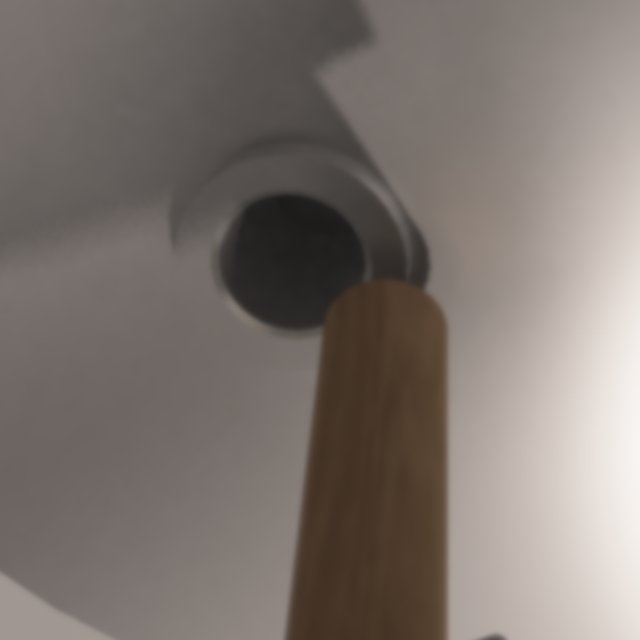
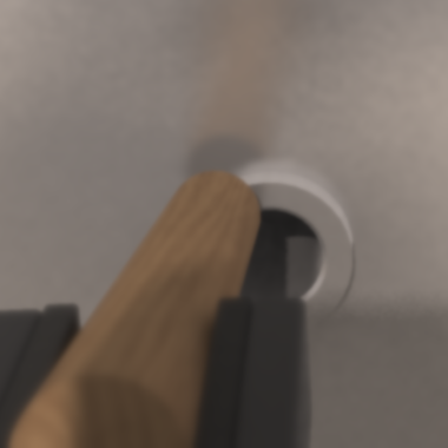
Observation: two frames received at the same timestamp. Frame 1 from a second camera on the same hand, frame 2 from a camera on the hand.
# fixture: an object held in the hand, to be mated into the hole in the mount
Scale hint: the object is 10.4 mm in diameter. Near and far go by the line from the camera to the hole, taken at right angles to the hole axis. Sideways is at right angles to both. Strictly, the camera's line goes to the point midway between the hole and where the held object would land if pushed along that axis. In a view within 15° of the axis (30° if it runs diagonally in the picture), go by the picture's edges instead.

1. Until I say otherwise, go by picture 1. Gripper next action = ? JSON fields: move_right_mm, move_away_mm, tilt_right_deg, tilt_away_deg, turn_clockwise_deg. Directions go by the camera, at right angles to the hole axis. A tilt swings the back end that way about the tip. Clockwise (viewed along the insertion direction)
{"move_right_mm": -9.2, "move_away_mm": -1.5, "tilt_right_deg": -6, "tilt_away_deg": -8, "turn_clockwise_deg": 0}
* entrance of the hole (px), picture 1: x=291, y=265
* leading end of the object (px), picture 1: x=386, y=332
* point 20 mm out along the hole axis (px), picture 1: x=250, y=359
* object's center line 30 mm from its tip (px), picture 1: x=371, y=564
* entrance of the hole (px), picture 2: x=270, y=260
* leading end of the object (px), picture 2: x=214, y=215
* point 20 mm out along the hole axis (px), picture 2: x=259, y=341
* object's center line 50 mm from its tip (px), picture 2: x=148, y=354
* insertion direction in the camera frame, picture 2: [-0.04, -0.21, 0.98]
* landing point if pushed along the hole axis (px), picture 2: x=217, y=203
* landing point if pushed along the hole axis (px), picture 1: x=390, y=316
